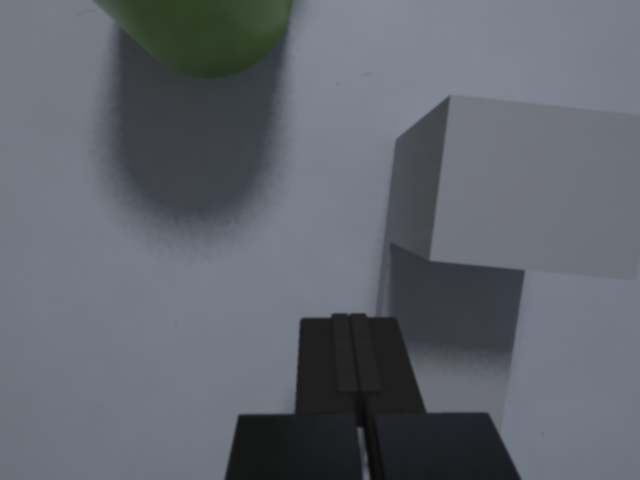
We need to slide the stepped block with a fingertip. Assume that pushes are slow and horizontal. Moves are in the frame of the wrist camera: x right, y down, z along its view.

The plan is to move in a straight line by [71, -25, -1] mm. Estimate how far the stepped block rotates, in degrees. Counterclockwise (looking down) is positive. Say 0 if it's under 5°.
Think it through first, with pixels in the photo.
The push goes from [348, 330] to [589, 247].
In the photo, it goes mostly right.
The center of mass is at [470, 252]. Projected to the push's height, it's at [522, 268].
The push's line passes through the center of mass.
Pushing right, through the center of mass, slides it with almost no turn.
Answer: 0

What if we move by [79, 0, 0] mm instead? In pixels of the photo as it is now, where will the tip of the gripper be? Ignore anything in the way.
[613, 330]

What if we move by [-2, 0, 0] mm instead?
[342, 330]
